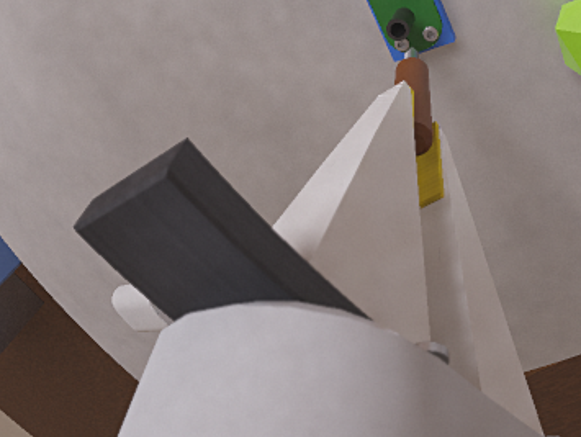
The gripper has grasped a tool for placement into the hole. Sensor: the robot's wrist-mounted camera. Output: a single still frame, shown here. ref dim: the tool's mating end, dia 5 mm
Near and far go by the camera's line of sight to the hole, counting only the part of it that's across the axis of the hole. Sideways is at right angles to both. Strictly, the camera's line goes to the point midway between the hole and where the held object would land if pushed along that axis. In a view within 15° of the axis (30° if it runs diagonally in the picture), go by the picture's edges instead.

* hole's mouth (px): x=397, y=30
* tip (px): x=412, y=47
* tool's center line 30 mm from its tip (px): x=412, y=86
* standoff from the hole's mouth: 1.4 mm
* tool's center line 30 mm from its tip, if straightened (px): x=397, y=83
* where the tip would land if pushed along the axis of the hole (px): x=412, y=46
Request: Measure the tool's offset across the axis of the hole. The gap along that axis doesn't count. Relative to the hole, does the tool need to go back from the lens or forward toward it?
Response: Forward toward the lens, 3.3 mm.
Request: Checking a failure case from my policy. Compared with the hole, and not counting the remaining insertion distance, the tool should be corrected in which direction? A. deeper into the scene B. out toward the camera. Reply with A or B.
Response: B
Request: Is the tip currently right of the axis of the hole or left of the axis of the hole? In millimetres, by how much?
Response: right, 7.2 mm
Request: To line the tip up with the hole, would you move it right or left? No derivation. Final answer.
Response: left
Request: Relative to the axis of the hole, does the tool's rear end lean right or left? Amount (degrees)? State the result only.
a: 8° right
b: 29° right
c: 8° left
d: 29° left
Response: a
